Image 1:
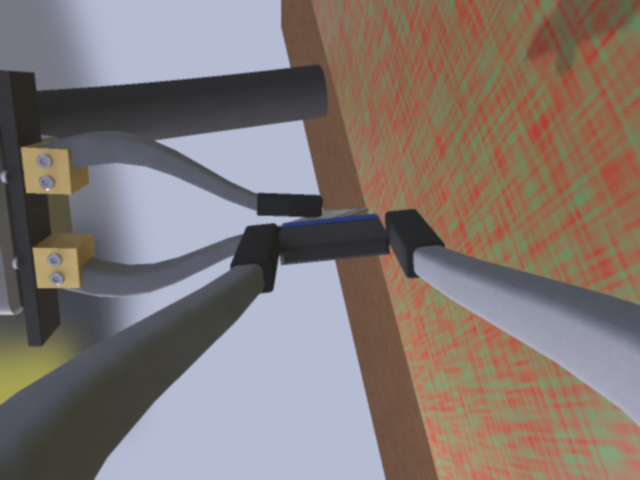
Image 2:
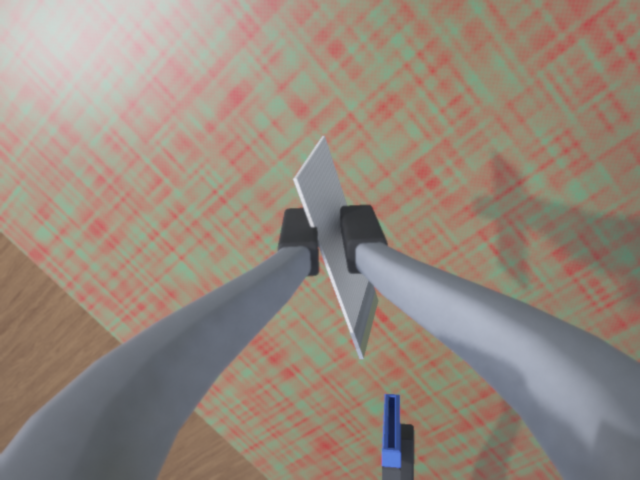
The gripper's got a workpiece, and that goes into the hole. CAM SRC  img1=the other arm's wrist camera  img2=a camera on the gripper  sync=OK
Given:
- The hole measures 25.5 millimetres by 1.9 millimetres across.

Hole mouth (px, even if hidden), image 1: (330, 225)
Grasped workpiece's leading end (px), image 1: (338, 219)
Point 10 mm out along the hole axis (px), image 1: (329, 216)
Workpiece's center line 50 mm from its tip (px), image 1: (301, 219)
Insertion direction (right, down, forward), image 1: [0.02, 0.32, -0.95]
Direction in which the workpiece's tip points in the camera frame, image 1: [0.30, 0.04, -0.95]
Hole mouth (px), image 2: (391, 419)
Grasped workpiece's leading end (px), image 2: (369, 327)
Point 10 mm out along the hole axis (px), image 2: (392, 389)
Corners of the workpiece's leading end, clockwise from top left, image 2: (375, 300), (378, 300), (363, 359), (359, 359)
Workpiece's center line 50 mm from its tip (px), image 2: (318, 178)
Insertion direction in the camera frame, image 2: [0.03, 0.97, 0.24]
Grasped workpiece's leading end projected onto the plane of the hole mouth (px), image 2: (370, 411)
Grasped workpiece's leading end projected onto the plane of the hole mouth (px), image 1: (344, 244)
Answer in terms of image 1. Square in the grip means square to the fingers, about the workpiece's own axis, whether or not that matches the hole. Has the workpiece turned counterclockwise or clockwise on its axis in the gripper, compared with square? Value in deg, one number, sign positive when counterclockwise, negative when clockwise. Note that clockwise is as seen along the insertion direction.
-17.5
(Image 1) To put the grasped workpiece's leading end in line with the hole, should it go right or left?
Left
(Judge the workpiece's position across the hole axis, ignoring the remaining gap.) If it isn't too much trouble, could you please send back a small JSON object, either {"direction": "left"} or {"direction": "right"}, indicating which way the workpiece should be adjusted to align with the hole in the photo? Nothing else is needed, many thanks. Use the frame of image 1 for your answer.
{"direction": "left"}
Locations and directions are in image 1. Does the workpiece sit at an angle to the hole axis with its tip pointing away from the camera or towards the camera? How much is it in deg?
Towards, 12.2°
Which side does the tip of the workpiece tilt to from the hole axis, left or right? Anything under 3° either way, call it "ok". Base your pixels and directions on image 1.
Right
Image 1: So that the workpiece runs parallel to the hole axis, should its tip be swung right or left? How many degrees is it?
Left, 19.0°
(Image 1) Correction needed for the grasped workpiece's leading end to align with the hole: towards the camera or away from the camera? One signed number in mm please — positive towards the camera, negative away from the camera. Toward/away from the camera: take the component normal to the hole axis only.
+6.9
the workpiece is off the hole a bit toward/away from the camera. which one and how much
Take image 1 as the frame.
away, 6.9 mm
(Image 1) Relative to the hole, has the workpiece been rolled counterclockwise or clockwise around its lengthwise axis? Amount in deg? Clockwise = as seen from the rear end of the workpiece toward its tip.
Clockwise, 10.0°
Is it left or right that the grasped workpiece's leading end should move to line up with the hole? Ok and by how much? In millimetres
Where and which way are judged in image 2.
Right, 6.5 mm
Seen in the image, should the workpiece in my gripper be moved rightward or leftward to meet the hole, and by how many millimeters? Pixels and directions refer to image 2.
Rightward, 6.5 mm
